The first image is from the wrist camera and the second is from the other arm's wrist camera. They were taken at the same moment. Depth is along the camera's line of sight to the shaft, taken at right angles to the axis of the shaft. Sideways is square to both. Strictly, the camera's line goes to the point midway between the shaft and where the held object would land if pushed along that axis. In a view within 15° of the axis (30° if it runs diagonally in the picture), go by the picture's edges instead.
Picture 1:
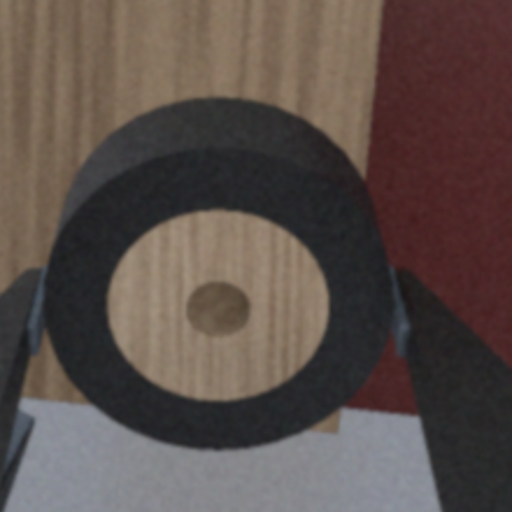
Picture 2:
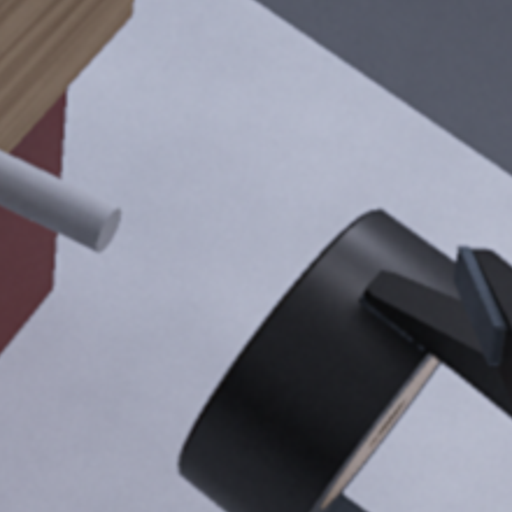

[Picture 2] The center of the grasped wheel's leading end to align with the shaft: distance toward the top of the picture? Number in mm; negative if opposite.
3.3
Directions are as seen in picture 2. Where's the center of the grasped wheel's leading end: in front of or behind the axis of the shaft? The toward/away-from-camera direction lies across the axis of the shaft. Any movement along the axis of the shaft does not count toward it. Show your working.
Picture 2: leading end at [278, 340], shaft at [109, 230]
Picture 1: leading end at [218, 244], shaft at [186, 201]
Let g be the gap along the axis, d the offset away from picture 2's camera, and s the offset downward in picture 2
s ≈ 3.3 mm
In picture 2 it looks 27.2 mm out along the axis: 0.96 g + 0.29 d = 27.2
In picture 1 it looks 3.2 mm out along the axis: 0.33 g - 0.83 d + 0.44 s = 3.2
Solving: g = 25.9 mm, d = 8.2 mm
Answer: behind
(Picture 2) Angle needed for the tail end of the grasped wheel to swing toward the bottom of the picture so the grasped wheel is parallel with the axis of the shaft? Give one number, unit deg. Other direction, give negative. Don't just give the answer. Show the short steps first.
Leading end at [278, 340]
10 mm back along its center line: [337, 385]
If it were straight, that would be at [345, 373]
The difference has a component of 14.4 px toward the bottom of the picture
At about 7.45 px/mm, that's 14.4 / 7.45 = 1.9 mm
Its tail end leans asin(1.9 / 10) = 11° that way, so its leading end points toward the top of the picture
Answer: -11
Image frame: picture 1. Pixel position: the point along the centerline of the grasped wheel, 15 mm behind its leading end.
[218, 297]
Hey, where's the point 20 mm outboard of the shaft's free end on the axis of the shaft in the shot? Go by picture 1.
[165, 241]
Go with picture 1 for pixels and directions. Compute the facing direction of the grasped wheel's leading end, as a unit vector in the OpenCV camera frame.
[0.00, -0.46, 0.89]
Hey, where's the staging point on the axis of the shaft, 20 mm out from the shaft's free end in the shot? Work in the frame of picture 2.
[239, 293]
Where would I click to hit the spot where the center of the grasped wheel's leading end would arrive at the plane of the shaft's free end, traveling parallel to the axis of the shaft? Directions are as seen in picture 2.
[113, 259]
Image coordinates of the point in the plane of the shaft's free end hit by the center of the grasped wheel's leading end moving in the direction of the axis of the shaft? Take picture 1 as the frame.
[239, 191]
